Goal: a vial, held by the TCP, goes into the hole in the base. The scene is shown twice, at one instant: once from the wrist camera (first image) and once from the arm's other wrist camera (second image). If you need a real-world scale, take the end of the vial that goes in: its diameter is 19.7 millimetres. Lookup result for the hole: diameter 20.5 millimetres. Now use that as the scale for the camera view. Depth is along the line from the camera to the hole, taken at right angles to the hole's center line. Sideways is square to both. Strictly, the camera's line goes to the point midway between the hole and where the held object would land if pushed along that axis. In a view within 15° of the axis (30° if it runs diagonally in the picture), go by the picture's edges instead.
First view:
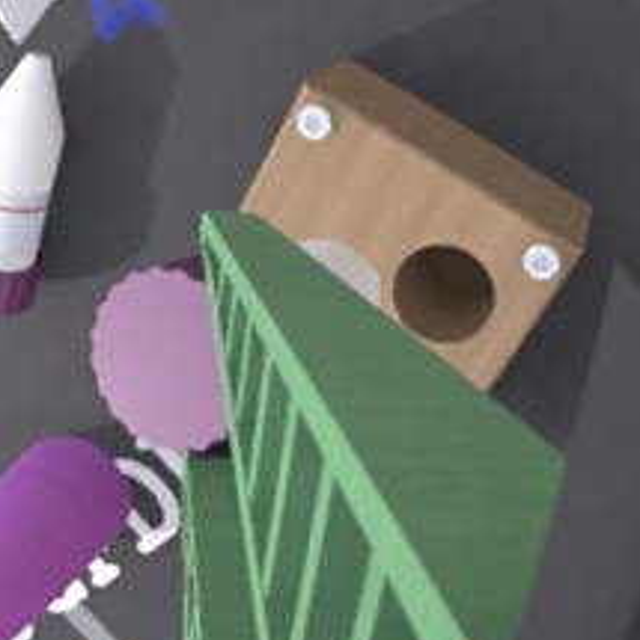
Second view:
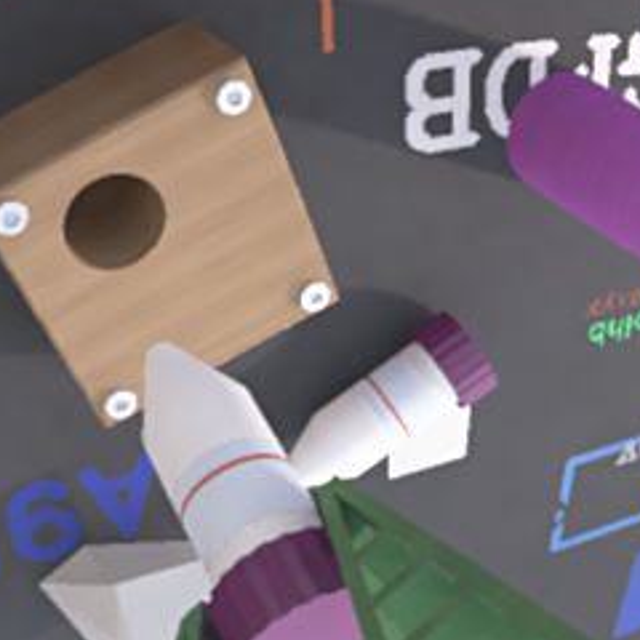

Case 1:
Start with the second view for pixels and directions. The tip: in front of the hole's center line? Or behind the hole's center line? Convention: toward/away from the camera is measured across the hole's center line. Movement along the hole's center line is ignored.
behind
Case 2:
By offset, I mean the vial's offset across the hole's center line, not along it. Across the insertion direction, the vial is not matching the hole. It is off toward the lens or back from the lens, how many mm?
Back from the lens, 12.3 mm.
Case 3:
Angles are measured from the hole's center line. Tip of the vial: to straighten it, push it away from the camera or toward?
Away
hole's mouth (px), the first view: (443, 294)
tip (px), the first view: (368, 281)
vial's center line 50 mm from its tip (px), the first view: (217, 341)
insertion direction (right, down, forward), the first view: [0.44, -0.34, 0.83]
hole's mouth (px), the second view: (115, 222)
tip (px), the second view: (159, 352)
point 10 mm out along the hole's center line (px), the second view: (130, 243)
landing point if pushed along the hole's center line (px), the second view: (117, 285)
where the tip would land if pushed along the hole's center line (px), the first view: (401, 237)
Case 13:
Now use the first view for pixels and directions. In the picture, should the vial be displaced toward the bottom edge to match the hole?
Yes
